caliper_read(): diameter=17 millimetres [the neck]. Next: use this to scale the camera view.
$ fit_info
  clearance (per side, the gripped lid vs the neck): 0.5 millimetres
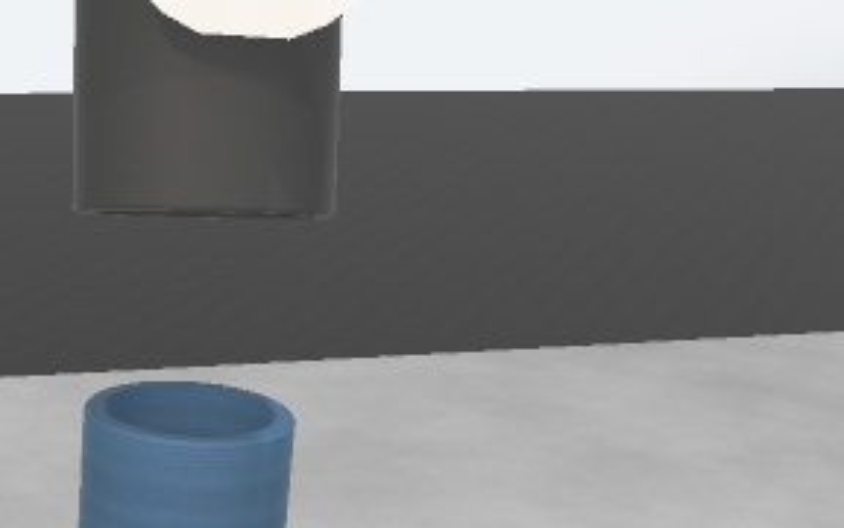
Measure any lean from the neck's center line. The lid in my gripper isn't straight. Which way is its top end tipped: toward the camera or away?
Away from the camera.
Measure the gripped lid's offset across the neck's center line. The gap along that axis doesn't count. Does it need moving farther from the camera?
No.
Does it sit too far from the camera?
Yes.
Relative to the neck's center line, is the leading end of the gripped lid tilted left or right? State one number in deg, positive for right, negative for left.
3
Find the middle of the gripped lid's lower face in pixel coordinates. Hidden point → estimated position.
(203, 214)
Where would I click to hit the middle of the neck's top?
(190, 409)
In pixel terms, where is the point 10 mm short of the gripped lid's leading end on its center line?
(206, 82)
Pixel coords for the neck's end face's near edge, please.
(187, 442)
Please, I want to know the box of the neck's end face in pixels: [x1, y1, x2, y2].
[84, 379, 295, 442]
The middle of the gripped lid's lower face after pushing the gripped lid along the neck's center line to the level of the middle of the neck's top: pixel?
(192, 388)
